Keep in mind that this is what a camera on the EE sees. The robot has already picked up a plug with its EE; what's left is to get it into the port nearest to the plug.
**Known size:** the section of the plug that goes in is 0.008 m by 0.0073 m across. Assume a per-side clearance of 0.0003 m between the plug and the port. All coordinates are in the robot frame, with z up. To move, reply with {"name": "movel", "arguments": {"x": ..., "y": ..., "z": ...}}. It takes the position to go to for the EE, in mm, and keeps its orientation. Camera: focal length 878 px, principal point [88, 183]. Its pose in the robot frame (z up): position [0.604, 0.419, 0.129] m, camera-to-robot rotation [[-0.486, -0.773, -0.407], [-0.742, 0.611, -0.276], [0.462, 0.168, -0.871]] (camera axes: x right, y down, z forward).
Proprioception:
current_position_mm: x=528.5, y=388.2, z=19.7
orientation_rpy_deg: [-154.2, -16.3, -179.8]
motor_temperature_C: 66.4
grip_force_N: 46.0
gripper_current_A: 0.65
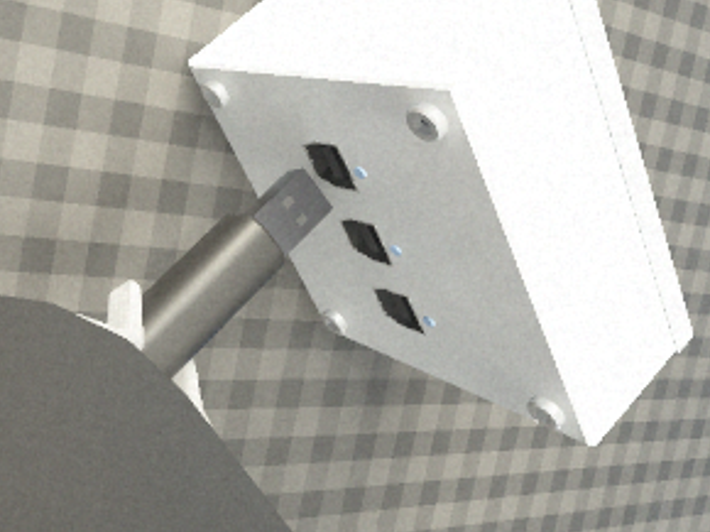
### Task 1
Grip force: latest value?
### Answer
46.0 N

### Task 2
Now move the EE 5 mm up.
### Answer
{"name": "movel", "arguments": {"x": 528.5, "y": 388.2, "z": 24.7}}

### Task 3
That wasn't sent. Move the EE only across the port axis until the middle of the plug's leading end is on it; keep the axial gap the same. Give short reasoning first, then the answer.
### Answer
Now at x=528.5, y=388.2, z=19.7
Move by x=2.2, y=0.0, z=2.6
x: 528.5 + 2.2 = 530.7
y: 388.2 + 0.0 = 388.2
z: 19.7 + 2.6 = 22.3
=> {"name": "movel", "arguments": {"x": 530.7, "y": 388.2, "z": 22.3}}
